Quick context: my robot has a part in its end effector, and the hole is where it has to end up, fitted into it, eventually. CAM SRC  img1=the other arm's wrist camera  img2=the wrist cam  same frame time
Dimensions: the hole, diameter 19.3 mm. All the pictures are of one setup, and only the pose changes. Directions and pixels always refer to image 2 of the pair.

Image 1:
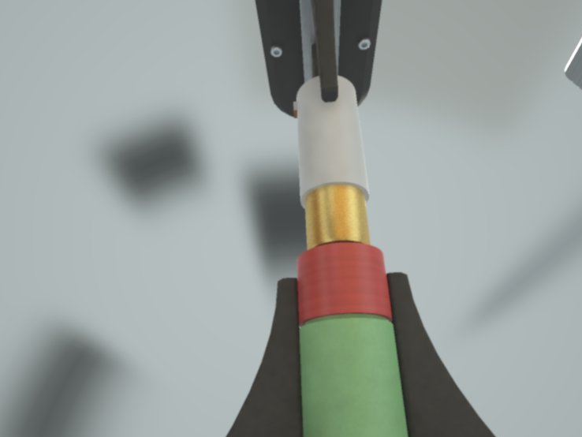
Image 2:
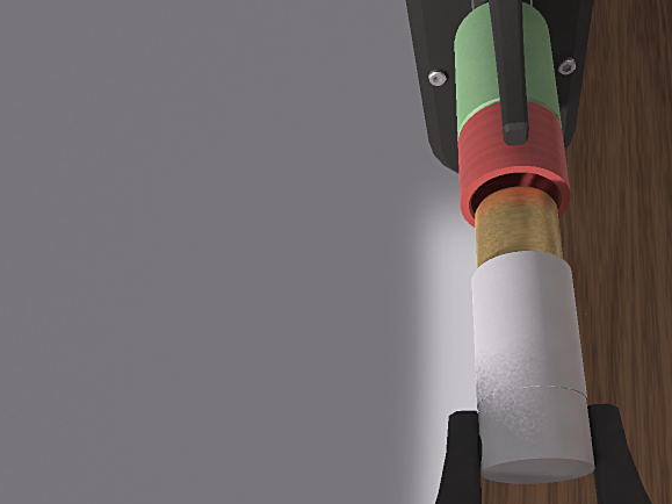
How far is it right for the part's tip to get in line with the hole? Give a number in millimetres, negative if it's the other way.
0
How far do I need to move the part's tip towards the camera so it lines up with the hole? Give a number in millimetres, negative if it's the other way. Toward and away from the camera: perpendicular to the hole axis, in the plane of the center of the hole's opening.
0
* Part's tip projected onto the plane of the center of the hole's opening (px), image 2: [515, 203]

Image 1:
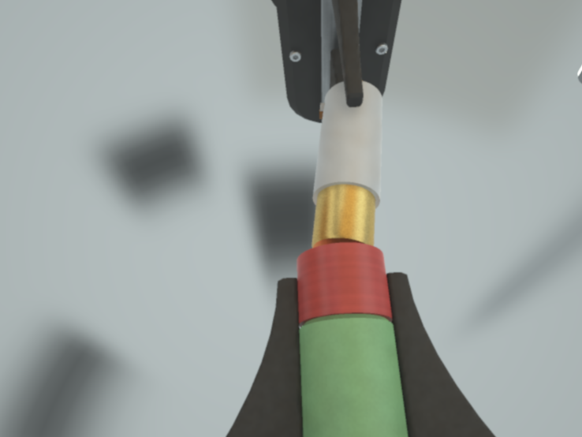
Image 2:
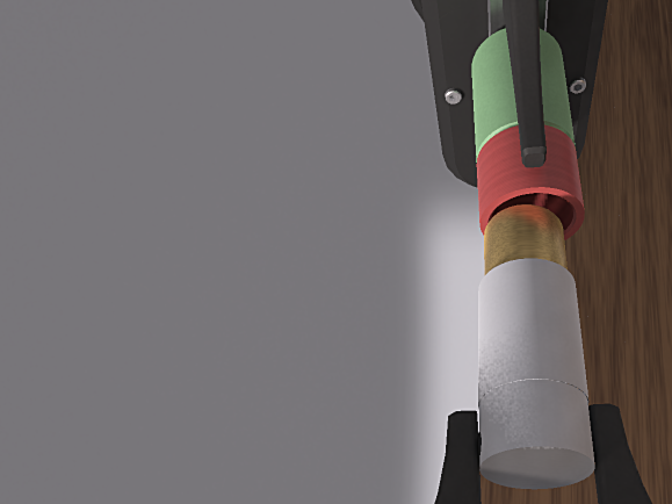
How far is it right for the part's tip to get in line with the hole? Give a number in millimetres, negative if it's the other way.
2
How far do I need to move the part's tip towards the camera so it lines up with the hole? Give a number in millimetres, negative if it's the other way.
-1
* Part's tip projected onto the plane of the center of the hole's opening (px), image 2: [522, 219]

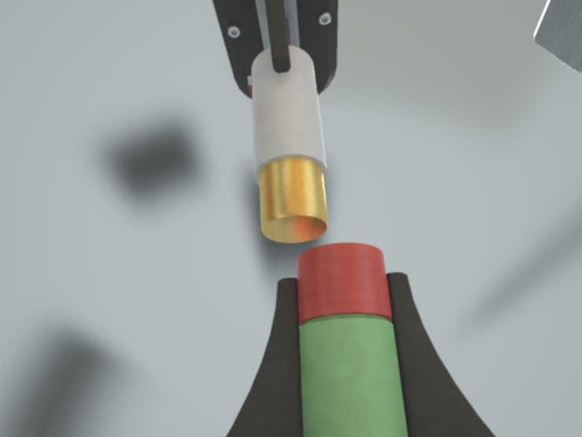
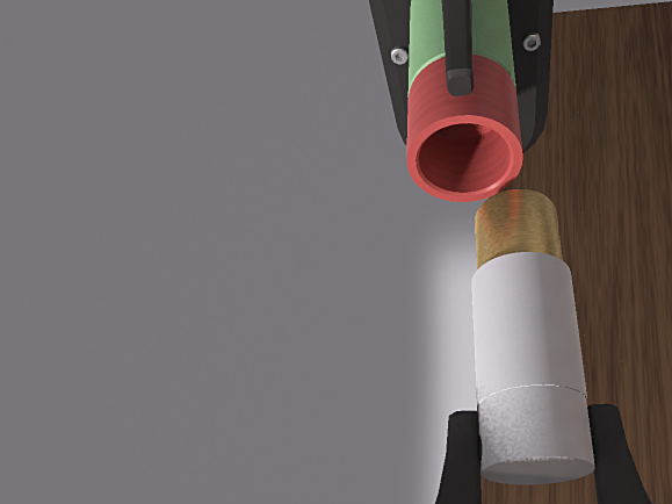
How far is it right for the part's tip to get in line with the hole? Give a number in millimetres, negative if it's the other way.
-10
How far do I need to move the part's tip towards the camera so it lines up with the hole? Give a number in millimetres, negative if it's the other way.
12
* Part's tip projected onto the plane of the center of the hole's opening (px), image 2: [513, 197]

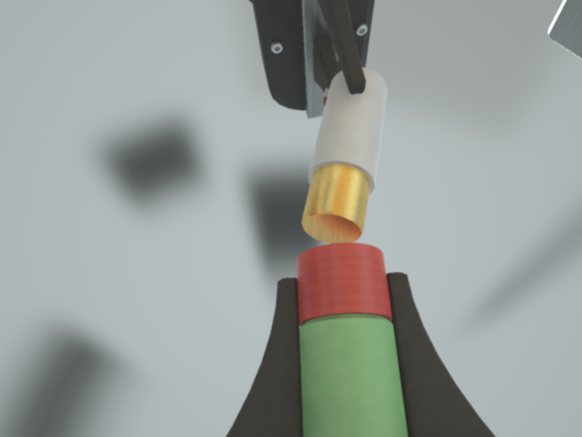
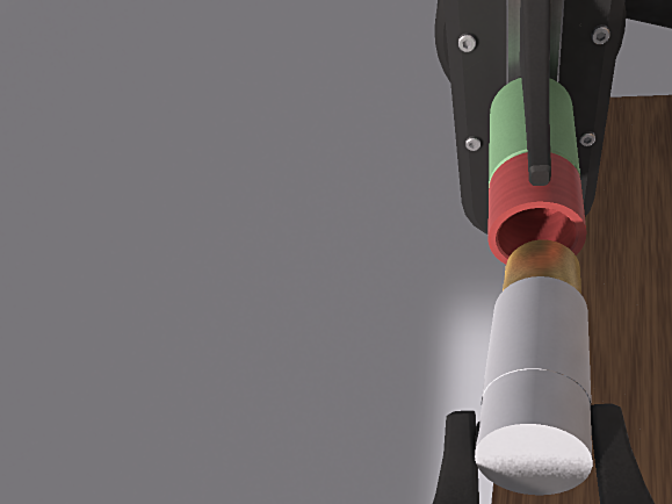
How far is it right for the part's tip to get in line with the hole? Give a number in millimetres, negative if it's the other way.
-1
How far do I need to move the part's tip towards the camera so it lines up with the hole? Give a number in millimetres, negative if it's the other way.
2
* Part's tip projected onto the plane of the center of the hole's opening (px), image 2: [541, 243]
